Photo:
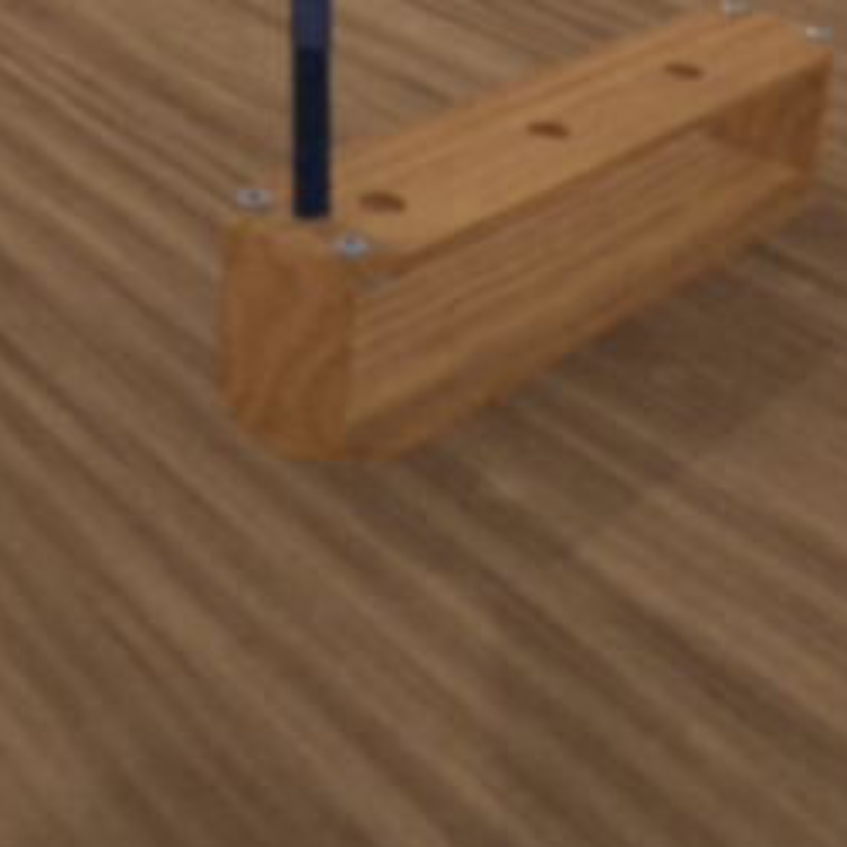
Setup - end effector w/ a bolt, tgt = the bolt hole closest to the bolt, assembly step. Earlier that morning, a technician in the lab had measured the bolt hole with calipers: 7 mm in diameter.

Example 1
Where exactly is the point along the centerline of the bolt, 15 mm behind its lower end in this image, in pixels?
x=310, y=104

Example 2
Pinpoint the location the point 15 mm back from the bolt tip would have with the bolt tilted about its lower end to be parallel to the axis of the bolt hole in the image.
x=318, y=110

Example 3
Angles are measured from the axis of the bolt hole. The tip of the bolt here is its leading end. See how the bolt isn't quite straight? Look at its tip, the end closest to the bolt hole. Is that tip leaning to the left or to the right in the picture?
Right

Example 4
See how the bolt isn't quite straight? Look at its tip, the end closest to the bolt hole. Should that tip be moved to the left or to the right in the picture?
Left

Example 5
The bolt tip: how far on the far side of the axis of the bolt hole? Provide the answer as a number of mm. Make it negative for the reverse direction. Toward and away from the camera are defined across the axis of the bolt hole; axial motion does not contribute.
-7.2

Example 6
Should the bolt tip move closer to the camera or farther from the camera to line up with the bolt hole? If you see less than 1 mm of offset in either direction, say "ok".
Farther

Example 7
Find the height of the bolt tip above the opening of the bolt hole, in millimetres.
0.7

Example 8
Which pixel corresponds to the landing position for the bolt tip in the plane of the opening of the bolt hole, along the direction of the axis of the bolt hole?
x=311, y=219

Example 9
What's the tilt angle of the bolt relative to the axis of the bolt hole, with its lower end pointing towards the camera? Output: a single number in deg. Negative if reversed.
+11

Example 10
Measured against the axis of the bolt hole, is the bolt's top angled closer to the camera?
No

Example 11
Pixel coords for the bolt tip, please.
x=311, y=214

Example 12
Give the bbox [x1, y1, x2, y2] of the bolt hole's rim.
[357, 191, 406, 214]

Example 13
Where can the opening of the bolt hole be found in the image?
x=381, y=202
